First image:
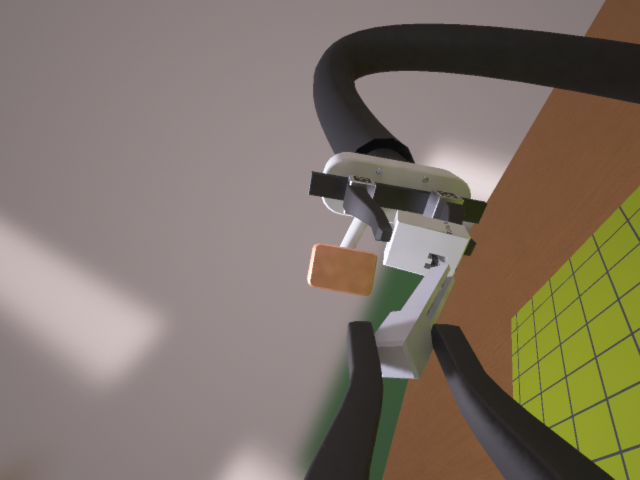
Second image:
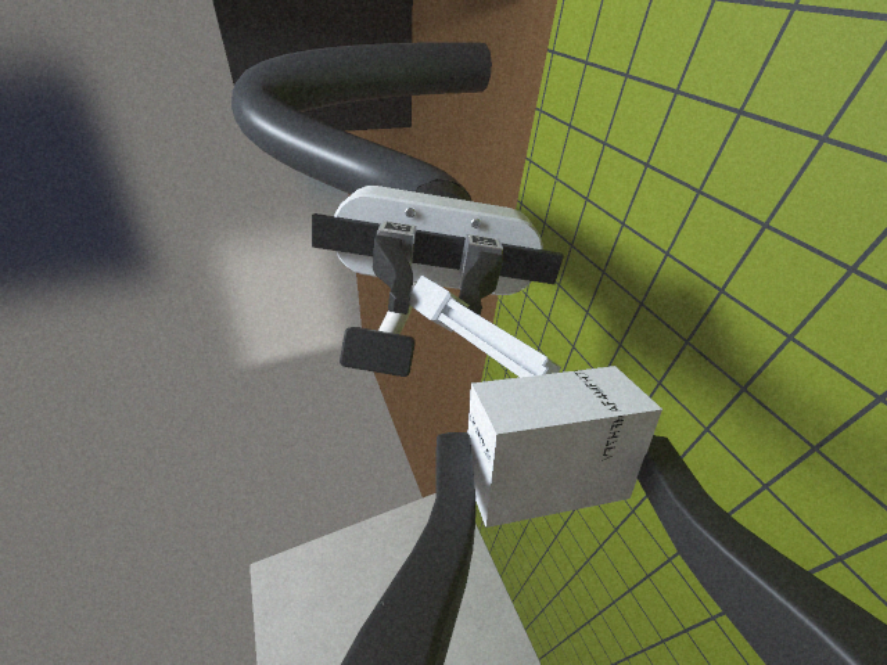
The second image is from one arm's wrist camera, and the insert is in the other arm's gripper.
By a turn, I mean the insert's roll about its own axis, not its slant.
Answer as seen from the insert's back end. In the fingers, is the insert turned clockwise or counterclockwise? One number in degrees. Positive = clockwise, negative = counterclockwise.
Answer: -29
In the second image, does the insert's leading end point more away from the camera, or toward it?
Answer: Toward
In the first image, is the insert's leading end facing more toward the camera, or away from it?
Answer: Away
